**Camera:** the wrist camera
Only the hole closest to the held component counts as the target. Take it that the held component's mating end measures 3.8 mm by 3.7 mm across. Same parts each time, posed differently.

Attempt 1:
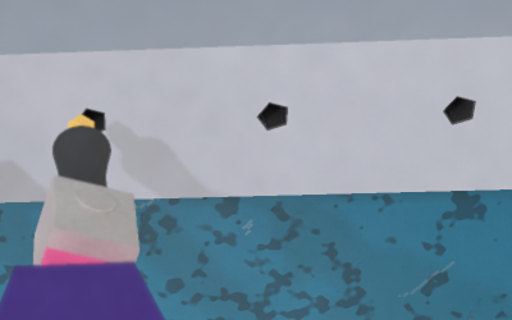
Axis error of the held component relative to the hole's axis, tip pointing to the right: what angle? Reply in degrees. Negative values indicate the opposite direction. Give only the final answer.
0.0
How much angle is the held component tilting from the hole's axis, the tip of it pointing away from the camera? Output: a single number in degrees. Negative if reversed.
0.0
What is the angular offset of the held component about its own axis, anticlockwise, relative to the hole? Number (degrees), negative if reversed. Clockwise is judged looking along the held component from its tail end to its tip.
-17.1

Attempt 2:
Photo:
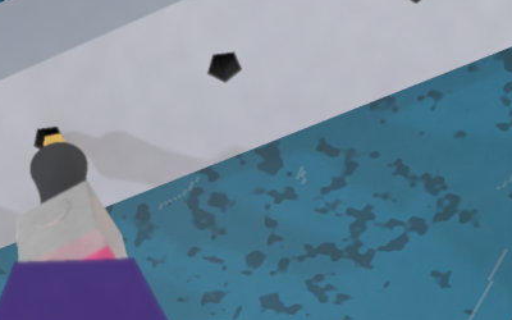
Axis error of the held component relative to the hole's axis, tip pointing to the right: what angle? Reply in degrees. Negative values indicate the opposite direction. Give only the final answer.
-4.6
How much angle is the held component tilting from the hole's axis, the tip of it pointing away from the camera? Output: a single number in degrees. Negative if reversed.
2.3
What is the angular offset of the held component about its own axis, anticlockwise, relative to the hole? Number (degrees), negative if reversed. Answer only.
3.9

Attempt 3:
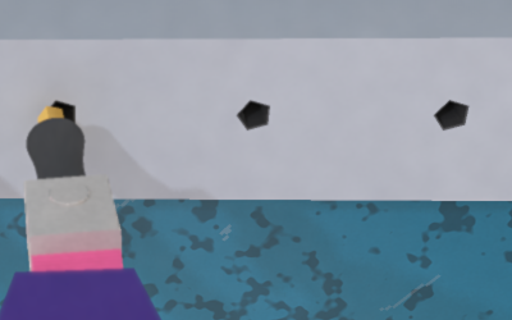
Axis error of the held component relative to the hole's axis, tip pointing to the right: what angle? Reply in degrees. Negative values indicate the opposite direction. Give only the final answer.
-5.7
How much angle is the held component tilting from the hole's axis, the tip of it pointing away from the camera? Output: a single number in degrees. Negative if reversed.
-1.3
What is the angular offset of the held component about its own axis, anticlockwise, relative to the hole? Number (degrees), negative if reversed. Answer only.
1.9

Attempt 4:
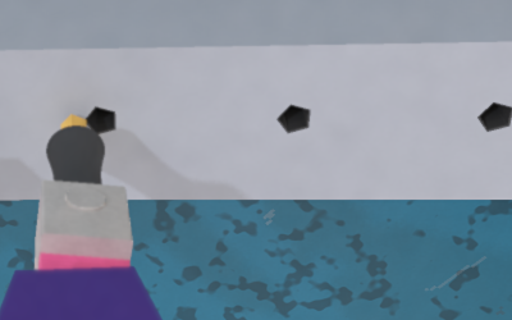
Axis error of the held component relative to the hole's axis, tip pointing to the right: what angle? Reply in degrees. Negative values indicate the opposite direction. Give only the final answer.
-3.5
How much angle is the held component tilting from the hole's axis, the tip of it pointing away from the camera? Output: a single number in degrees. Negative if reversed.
3.9
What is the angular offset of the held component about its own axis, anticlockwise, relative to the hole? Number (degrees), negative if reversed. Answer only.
-8.0

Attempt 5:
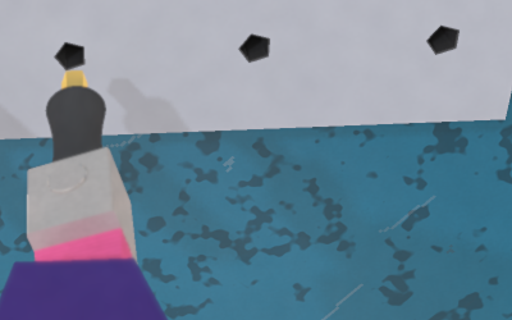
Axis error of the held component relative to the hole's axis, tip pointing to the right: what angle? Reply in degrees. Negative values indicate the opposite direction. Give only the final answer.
0.3
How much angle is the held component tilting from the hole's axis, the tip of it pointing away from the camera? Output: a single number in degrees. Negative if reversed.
-4.7
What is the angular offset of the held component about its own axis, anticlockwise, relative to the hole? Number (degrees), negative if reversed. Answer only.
17.2

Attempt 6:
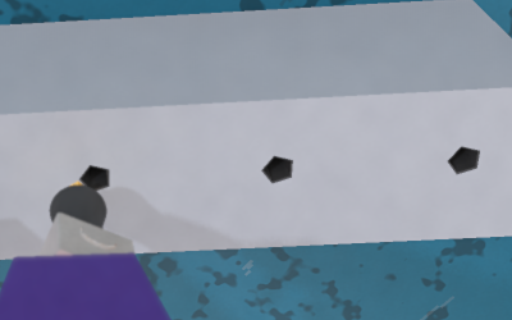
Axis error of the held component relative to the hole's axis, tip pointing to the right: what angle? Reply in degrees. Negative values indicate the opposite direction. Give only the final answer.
0.0
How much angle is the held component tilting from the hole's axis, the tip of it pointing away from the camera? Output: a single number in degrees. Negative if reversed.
11.3
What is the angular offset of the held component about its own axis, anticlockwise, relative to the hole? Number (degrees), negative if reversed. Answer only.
-25.2

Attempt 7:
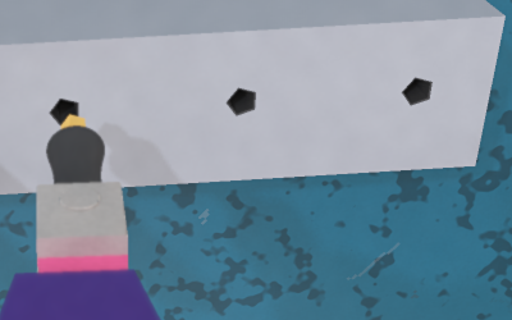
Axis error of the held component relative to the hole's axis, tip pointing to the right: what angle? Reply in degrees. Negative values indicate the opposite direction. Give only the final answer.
4.3
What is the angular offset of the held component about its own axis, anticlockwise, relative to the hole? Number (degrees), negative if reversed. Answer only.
1.1

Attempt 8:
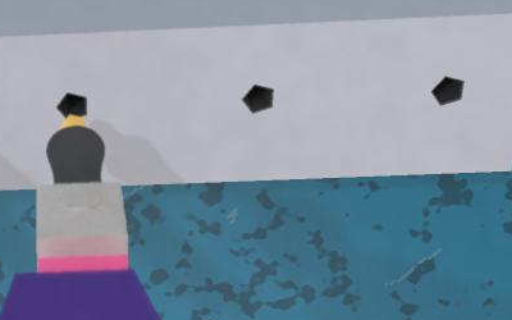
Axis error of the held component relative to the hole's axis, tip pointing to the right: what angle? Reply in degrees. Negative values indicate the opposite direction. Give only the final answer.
0.0
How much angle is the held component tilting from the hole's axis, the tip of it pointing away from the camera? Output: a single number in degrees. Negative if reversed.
0.0
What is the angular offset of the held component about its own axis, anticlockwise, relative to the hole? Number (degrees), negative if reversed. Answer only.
0.0
